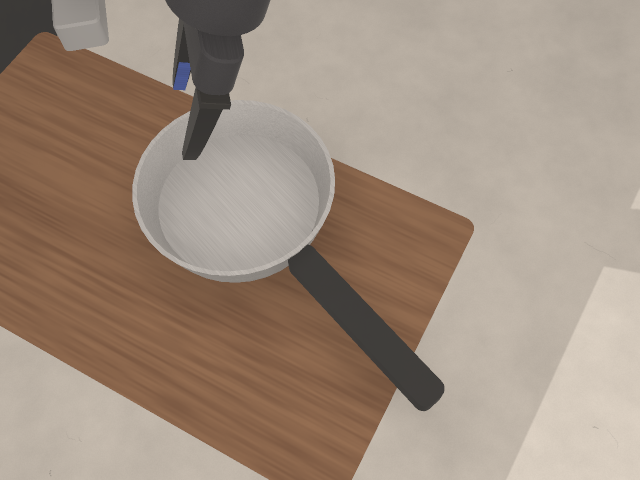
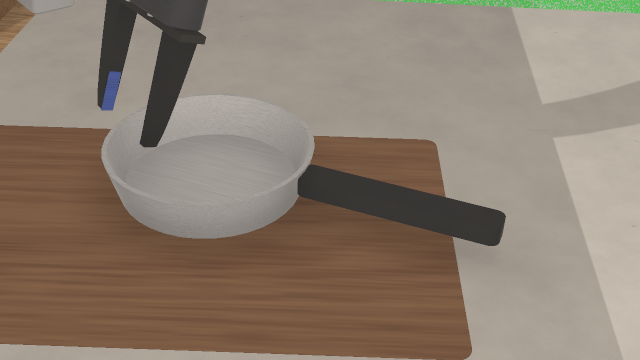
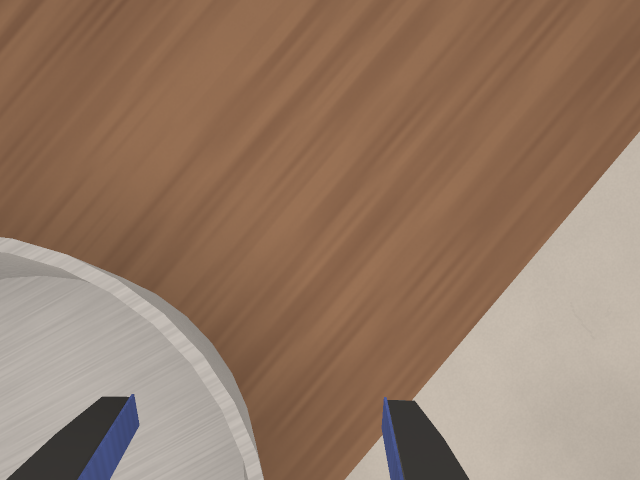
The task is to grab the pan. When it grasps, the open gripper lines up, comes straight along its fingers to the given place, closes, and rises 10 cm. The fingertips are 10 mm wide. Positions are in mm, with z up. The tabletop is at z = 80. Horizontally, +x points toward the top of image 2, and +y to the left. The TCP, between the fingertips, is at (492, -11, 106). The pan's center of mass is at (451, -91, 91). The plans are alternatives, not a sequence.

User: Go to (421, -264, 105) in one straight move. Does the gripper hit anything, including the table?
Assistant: Yes.

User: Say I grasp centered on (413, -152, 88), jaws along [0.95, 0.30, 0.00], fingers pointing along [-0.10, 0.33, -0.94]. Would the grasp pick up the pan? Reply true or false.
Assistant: false

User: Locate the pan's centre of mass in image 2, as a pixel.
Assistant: (225, 173)

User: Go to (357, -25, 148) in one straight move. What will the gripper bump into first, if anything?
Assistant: Nothing

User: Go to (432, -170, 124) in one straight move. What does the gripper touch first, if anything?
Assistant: The pan
